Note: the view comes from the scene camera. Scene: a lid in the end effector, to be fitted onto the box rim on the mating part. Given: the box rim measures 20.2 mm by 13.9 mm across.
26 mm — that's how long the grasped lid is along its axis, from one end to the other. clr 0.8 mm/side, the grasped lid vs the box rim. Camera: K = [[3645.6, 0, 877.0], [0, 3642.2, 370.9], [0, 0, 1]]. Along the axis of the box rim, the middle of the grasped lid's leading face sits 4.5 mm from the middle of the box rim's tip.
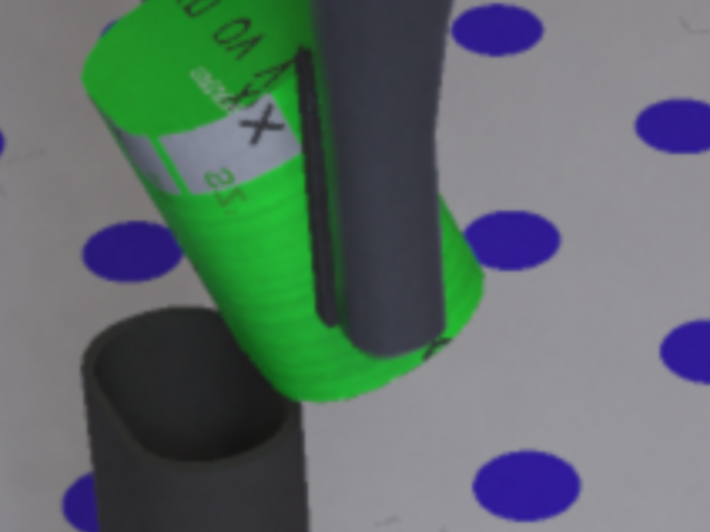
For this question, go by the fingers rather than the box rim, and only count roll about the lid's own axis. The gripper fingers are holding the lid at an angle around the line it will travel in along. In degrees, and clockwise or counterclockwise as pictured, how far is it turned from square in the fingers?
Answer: 2 degrees, counterclockwise
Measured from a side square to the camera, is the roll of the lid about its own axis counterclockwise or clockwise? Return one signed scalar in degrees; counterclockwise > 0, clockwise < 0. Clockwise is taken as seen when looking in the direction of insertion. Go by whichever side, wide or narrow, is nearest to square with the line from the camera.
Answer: +7
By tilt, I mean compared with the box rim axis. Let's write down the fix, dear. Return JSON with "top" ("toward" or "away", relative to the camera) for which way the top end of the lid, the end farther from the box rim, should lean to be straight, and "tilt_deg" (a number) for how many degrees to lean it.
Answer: {"top": "toward", "tilt_deg": 7}
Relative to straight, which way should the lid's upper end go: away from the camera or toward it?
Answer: Its upper end should go toward the camera.
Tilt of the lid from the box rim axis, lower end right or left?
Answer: right
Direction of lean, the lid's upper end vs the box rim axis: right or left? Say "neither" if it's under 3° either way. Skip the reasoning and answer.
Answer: left
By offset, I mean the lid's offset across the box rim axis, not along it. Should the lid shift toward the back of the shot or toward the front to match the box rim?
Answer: Toward the front
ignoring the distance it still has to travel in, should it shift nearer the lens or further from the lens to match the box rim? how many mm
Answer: nearer the lens, 2.6 mm
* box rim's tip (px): (191, 387)
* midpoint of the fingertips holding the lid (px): (292, 217)
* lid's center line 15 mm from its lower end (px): (272, 155)
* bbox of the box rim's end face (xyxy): [81, 305, 300, 472]
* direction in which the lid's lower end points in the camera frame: [0.36, 0.75, 0.56]
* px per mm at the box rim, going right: 13.3
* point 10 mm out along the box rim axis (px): (181, 284)
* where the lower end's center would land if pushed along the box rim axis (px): (363, 354)
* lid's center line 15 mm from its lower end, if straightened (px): (353, 150)
